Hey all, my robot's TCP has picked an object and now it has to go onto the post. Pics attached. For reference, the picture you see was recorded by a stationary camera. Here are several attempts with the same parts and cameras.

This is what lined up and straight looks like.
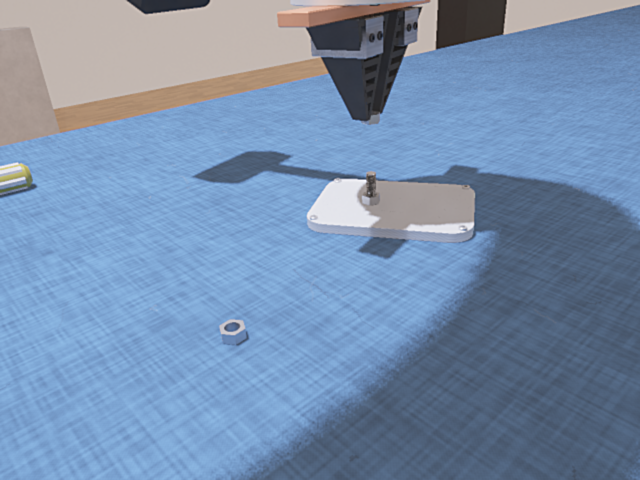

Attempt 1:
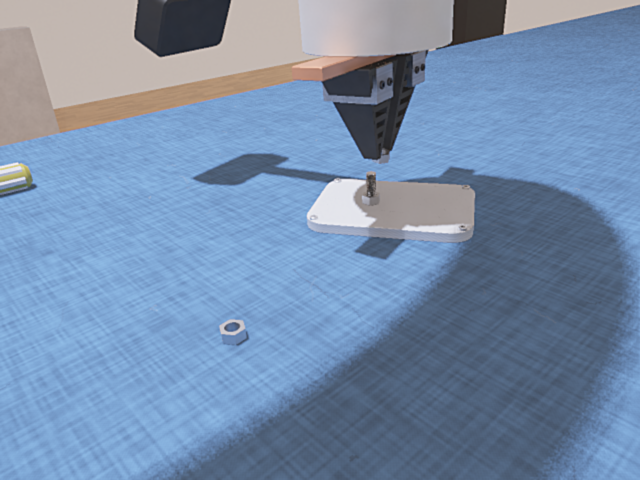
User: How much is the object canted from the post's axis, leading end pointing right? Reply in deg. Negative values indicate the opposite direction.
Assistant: -2
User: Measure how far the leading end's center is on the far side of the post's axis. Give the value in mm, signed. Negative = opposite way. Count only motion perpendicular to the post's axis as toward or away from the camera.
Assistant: -0.4
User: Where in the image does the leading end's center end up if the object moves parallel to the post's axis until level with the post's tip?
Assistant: (380, 172)

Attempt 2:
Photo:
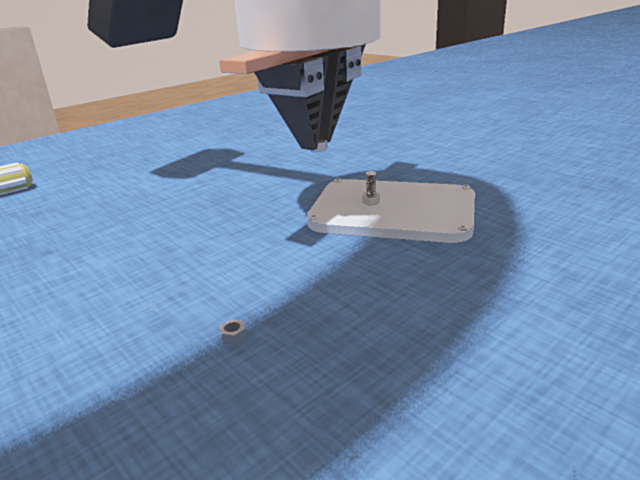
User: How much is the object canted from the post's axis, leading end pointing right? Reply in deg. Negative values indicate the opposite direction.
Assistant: 7
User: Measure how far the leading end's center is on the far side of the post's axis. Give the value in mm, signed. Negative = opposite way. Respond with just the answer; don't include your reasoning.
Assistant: 13.9
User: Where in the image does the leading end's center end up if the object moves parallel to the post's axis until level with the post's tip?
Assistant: (320, 166)

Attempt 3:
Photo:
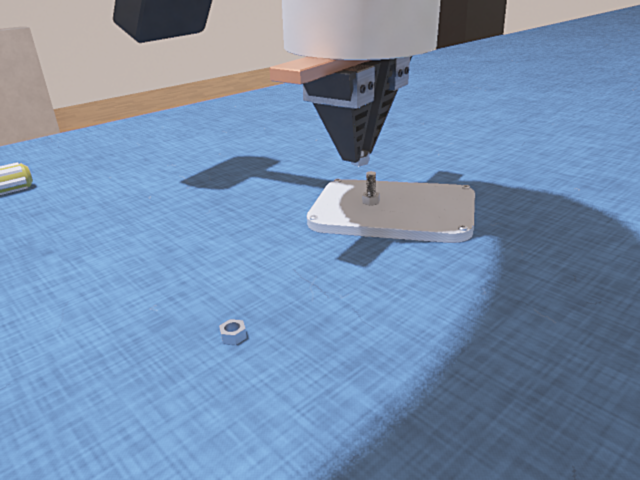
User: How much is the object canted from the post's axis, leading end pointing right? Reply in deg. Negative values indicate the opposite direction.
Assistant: 5
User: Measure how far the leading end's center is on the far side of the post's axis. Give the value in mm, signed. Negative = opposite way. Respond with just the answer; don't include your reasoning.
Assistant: -5.5
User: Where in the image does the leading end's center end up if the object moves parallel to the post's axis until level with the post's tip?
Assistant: (360, 176)

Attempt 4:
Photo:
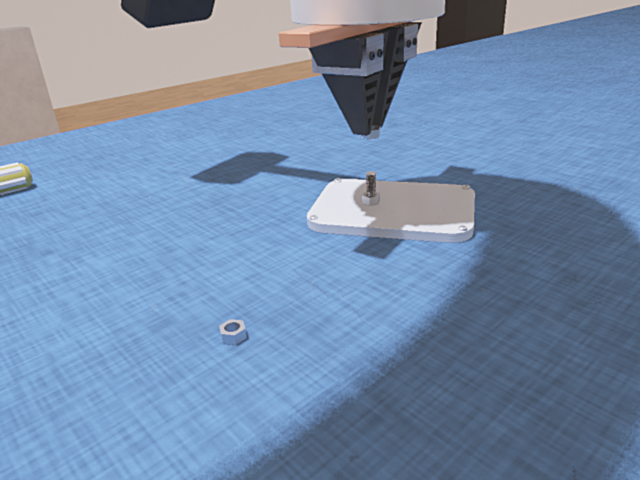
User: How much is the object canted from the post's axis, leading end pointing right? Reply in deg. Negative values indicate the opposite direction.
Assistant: 0
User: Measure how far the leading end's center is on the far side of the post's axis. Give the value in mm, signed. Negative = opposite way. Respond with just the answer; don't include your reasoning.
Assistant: 0.1
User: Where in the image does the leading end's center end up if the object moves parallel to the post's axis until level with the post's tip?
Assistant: (371, 172)
